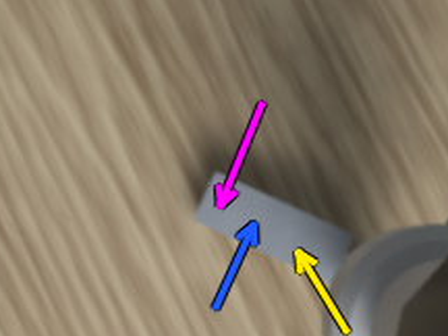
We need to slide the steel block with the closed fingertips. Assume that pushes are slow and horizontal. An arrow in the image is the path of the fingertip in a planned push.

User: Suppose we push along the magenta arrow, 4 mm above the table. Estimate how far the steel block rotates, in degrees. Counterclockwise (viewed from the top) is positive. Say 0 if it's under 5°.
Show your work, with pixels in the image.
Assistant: The push goes from [262, 103] to [220, 205].
In the image, it goes mostly down.
The center of mass is at [273, 228].
The push's line passes left of the center of mass.
Pushing down, left of the center of mass, turns it counterclockwise.
Answer: 27
